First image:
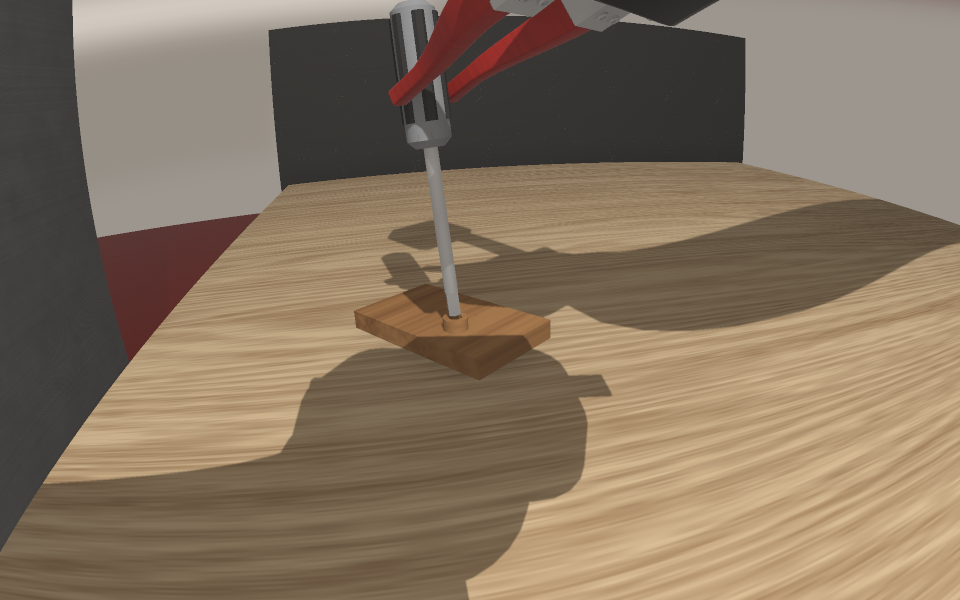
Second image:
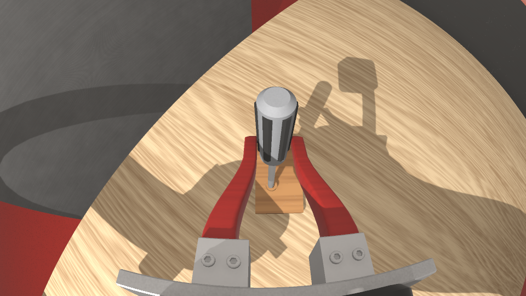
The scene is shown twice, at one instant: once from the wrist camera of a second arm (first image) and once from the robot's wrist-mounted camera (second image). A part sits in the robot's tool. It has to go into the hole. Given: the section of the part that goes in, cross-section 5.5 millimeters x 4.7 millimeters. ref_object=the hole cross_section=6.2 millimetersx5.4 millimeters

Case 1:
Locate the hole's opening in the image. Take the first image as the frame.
(455, 316)

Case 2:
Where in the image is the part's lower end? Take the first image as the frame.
(454, 314)

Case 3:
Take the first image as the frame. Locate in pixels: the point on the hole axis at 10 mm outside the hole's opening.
(453, 294)

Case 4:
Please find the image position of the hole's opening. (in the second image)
(271, 185)

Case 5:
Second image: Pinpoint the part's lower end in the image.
(270, 185)

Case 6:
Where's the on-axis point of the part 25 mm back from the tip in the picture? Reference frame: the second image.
(271, 177)

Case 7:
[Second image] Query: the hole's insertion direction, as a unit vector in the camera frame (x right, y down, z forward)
[0.00, 0.37, 0.93]

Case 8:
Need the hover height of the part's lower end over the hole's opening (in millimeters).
1.6

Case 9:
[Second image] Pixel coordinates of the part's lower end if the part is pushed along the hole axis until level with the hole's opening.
(270, 186)

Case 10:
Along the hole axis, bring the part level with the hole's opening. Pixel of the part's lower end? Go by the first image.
(455, 318)

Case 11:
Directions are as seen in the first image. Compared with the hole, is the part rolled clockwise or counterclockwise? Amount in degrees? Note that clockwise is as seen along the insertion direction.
Can't tell exactly from this view: somewhere between 17° clockwise and 19° counterclockwise. I'd look again from closer, or from another side.

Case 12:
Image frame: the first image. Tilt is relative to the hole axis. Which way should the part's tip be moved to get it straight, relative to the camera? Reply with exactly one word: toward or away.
away

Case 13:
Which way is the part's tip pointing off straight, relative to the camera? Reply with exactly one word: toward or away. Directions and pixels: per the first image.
toward
